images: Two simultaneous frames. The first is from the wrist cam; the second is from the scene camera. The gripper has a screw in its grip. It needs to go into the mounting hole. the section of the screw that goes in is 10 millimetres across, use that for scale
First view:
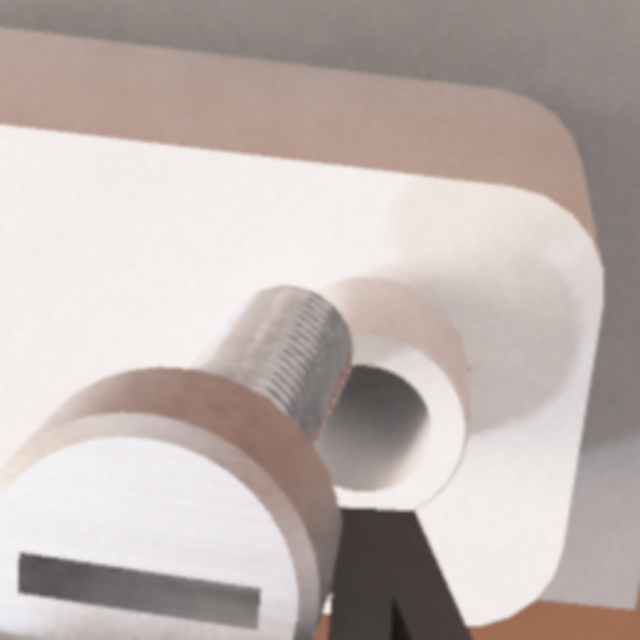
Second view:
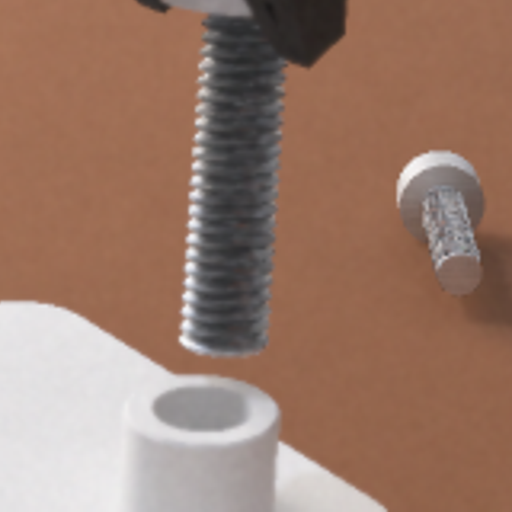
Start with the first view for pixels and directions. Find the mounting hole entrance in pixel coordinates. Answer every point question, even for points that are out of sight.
[362, 429]

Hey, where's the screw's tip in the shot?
[289, 346]

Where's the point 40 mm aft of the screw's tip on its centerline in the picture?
[169, 540]

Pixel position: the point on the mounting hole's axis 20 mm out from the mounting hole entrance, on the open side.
[352, 549]

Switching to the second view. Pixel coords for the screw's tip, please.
[224, 344]

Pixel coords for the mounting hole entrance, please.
[202, 408]

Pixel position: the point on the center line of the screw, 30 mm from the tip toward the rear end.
[242, 74]

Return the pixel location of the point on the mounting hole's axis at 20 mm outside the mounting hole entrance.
[213, 230]

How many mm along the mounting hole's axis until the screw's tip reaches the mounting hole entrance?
3.0 mm

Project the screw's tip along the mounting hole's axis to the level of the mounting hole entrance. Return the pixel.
[222, 370]

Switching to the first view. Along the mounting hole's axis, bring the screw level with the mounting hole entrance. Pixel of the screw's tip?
[292, 332]

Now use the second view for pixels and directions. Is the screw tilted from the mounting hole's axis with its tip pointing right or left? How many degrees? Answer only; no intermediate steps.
0°

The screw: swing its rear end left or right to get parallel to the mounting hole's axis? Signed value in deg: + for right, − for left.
0

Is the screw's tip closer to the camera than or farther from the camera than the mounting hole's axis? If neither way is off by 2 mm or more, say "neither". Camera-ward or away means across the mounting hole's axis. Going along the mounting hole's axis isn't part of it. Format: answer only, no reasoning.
farther

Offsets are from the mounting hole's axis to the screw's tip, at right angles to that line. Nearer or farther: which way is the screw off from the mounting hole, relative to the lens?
Farther

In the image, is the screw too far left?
No

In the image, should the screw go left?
Yes

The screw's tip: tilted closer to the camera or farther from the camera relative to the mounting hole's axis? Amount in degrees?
closer, 8°

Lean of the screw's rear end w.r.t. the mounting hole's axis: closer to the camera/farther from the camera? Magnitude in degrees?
farther, 8°
